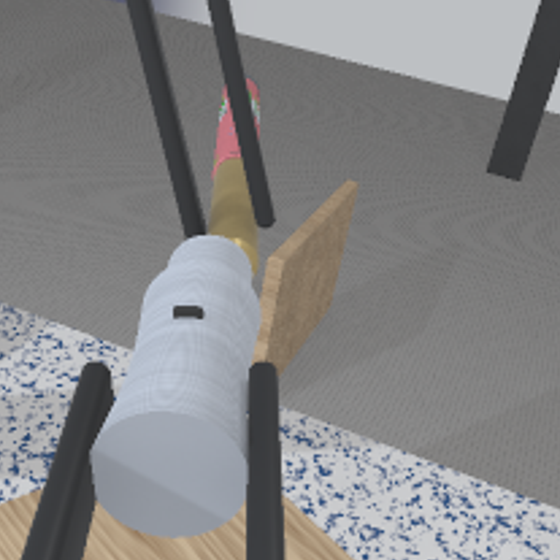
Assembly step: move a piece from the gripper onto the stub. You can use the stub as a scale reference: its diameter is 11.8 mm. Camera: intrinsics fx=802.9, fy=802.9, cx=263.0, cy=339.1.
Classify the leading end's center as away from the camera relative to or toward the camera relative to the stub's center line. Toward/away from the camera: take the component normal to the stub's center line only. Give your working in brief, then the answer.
Leading end at (210, 273), stub at (231, 266)
Gap along the axis ≈ 10.8 mm
Pushed straight on, it lands at (212, 249)
Its miss has a component of 15.2 px toward the camera
Scale that way ≈ 4.2 px/mm
Offset = 15.2 / 4.2 = 3.6 mm
Answer: Toward

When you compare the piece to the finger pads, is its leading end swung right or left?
Right

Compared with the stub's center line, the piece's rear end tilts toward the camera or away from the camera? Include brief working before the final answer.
If it were straight, the piece would be seen about 28° from end-on
It's seen about 26° from end-on
Its rear end leans 28 - 26 = 2° toward the camera, so its leading end points away from the camera
Answer: Toward

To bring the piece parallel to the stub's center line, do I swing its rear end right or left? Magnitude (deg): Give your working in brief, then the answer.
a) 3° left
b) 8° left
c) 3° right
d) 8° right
Leading end at (210, 273)
50 mm back along its center line: (180, 420)
If it were straight, that would be at (194, 429)
The difference has a component of 14.9 px left
At about 6.78 px/mm, that's 14.9 / 6.78 = 2.2 mm
Its rear end leans asin(2.2 / 50) = 3° that way, so its leading end points right
Answer: c
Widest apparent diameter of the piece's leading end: 85 px
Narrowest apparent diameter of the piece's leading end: 75 px
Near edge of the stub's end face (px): (232, 249)
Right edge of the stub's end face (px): (250, 268)
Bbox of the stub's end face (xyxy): [212, 249, 250, 283]
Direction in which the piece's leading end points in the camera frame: [0.03, -0.50, 0.86]
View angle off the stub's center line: 27°
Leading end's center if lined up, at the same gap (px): (230, 290)
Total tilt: 3°
